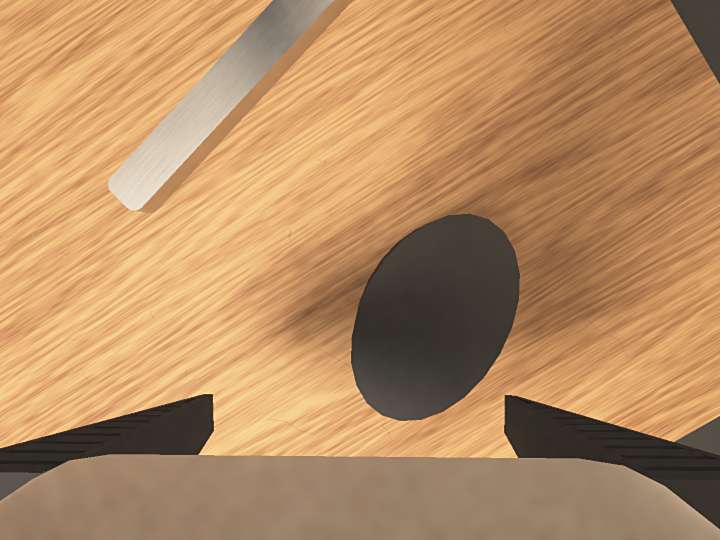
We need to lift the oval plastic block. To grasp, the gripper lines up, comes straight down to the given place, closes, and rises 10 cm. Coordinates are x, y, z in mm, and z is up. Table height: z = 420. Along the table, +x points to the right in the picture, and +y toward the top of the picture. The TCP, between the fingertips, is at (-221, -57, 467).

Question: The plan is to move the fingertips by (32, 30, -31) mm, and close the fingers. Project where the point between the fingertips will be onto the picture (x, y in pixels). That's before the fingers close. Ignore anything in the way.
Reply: (429, 318)

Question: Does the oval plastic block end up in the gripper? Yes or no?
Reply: Yes
